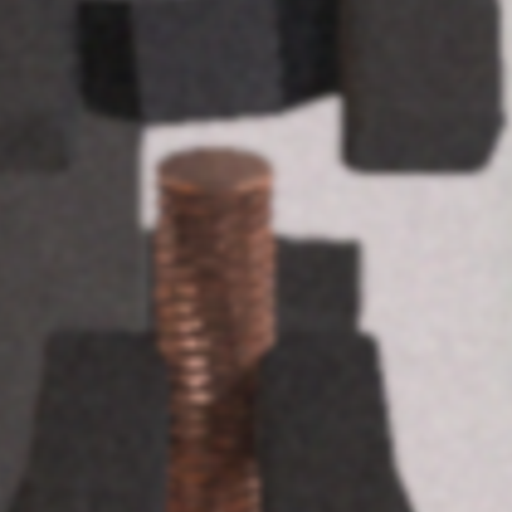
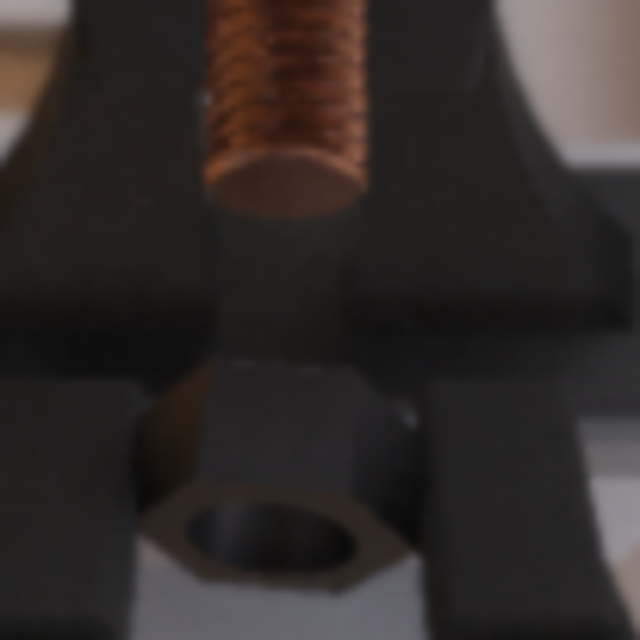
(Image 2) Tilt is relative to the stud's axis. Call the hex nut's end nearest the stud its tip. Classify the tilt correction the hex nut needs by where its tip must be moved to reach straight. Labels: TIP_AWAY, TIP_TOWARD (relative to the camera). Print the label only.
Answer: TIP_TOWARD
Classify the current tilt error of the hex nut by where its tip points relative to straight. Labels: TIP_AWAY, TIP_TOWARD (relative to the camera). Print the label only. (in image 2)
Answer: TIP_AWAY
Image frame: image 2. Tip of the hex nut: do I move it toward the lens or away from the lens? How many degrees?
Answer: Toward the lens, 10°
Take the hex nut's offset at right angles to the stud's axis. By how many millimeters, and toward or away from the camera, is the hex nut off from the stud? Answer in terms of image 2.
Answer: 12.4 mm away from the camera.
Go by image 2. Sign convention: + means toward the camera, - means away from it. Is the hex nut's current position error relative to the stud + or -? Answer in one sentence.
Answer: The error is -.
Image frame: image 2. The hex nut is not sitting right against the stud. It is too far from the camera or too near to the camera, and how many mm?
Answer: Too far from the camera, by 12.4 mm.
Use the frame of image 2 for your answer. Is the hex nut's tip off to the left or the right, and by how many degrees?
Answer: The right, 6°
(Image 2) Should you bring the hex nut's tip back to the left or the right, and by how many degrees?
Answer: The left, 6°
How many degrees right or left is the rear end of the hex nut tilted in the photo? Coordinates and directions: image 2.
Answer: 6° left.
